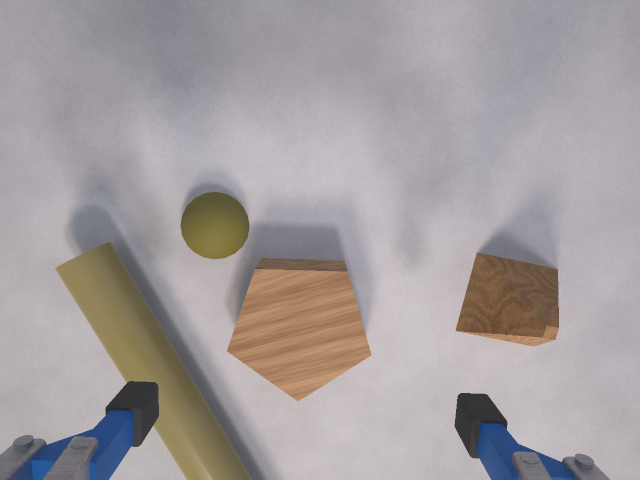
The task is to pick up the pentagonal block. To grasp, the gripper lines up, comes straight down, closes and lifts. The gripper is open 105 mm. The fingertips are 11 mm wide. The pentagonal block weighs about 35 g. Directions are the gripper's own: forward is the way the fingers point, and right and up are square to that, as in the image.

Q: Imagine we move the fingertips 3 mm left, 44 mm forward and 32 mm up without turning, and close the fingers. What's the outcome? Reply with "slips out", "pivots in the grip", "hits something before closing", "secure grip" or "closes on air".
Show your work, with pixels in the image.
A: Open fingertips: (186, 278) and (423, 287)
Their height above the table: 16 mm
Way in: clear.
The fingers overlap it by 6 mm from their tips.
Width at the pads: 47 mm
Once gripped, the pads press on it about 20° from head-on.
Weight: about 35 g
Center of mass: (300, 321), 20 mm horizontally from the middle of where it's gripped
The pads can hold that.
Answer: secure grip
